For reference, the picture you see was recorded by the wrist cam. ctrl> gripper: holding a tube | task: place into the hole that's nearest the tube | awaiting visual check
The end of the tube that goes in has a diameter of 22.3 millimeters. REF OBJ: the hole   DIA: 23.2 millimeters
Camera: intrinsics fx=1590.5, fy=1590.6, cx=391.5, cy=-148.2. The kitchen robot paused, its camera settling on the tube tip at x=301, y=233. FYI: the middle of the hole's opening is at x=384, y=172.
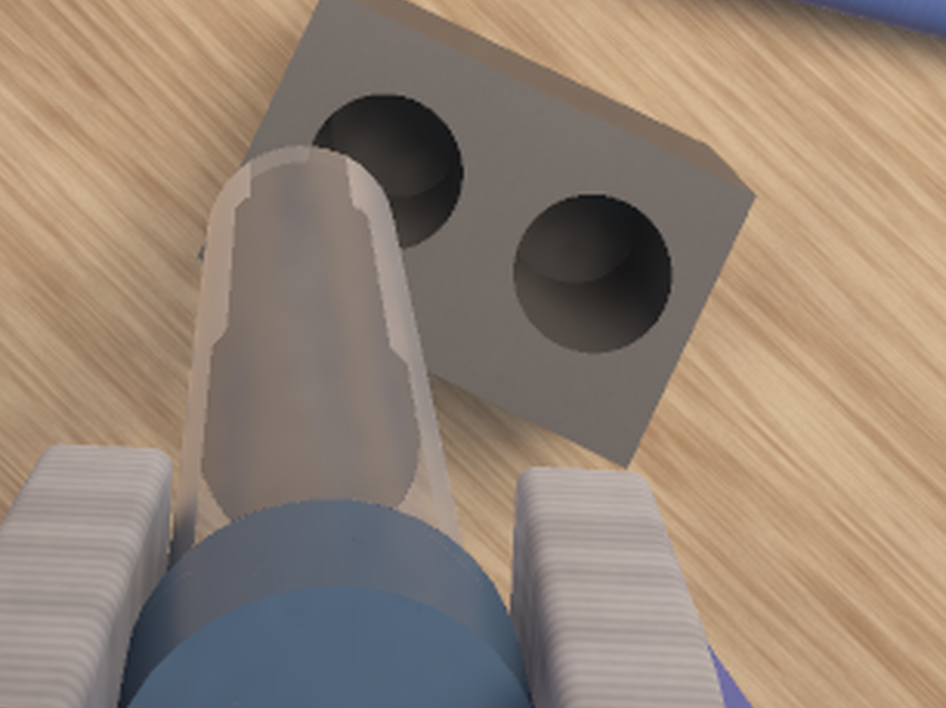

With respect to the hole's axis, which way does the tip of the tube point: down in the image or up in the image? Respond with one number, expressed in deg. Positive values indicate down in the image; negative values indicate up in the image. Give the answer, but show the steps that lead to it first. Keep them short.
Tip at x=301, y=233
50 mm back along its center line: x=310, y=435
If it were straight, that would be at x=242, y=354
The difference has a component of 82.7 px down in the image
At about 11.45 px/mm, that's 82.7 / 11.45 = 7.2 mm
Its rear end leans asin(7.2 / 50) = 8° that way, so its tip points up in the image
So: -8

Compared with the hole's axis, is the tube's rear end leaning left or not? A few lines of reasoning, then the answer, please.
Tip at x=301, y=233
50 mm back along its center line: x=310, y=435
If it were straight, that would be at x=242, y=354
The difference has a component of 66.9 px right
At about 11.3 px/mm, that's 66.9 / 11.3 = 5.9 mm
Its rear end leans asin(5.9 / 50) = 7° that way, so its tip points left
So: no

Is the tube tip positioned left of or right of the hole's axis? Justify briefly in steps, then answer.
Tip at x=301, y=233, hole at x=384, y=172
Gap along the axis ≈ 45.0 mm
Pushed straight in, it lands at x=332, y=169
Its miss has a component of 52.3 px left
Scale that way ≈ 6.77 px/mm
Offset = 52.3 / 6.77 = 7.7 mm
So: left
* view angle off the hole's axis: 10 deg
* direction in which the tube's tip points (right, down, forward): [-0.07, -0.12, 0.99]
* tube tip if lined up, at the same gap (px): x=365, y=238
